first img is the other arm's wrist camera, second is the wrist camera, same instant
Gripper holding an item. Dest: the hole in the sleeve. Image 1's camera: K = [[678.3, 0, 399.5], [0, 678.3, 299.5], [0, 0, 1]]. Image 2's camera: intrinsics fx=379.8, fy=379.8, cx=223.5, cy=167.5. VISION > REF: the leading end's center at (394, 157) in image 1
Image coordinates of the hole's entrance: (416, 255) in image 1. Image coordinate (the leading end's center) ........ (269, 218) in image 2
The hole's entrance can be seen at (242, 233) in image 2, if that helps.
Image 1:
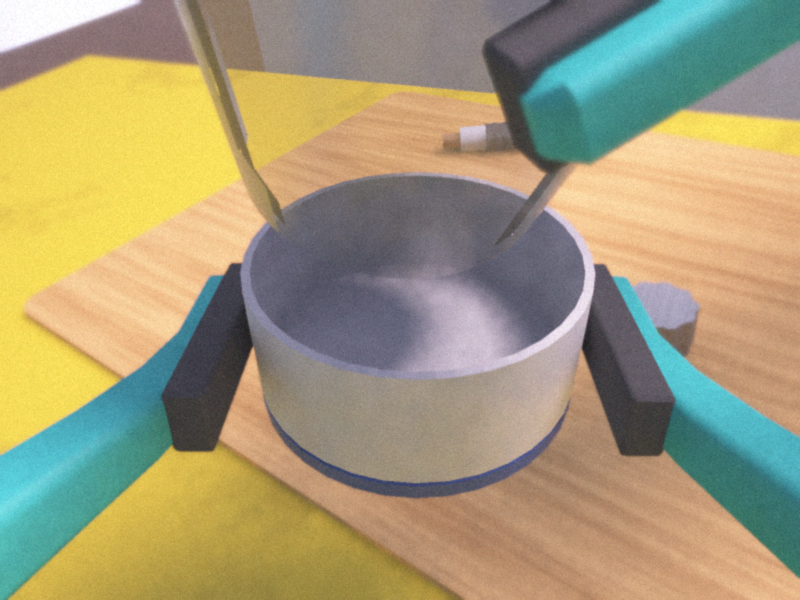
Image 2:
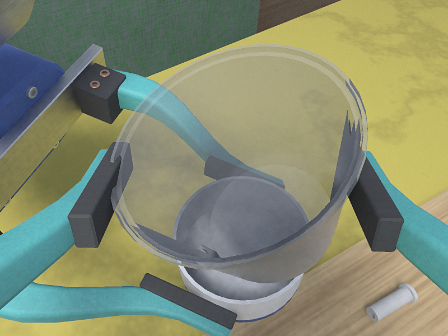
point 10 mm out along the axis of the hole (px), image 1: (416, 195)
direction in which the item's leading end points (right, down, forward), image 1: [-0.12, 0.58, 0.81]
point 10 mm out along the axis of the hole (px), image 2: (242, 220)
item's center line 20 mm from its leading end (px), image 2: (254, 189)
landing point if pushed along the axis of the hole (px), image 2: (266, 233)
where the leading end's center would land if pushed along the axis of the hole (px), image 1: (395, 224)
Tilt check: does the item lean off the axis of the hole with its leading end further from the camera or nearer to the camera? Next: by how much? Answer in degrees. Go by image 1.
further, 15.8 degrees
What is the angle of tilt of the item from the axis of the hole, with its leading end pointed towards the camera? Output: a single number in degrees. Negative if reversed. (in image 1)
-15.8
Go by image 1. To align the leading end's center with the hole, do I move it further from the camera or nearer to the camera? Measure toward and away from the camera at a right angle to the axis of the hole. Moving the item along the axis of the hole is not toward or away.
nearer
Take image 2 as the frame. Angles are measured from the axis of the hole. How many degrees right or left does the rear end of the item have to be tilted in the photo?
17.1° right.
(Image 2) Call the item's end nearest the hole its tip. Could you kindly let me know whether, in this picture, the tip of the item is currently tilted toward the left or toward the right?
The tip is tilted toward the right.
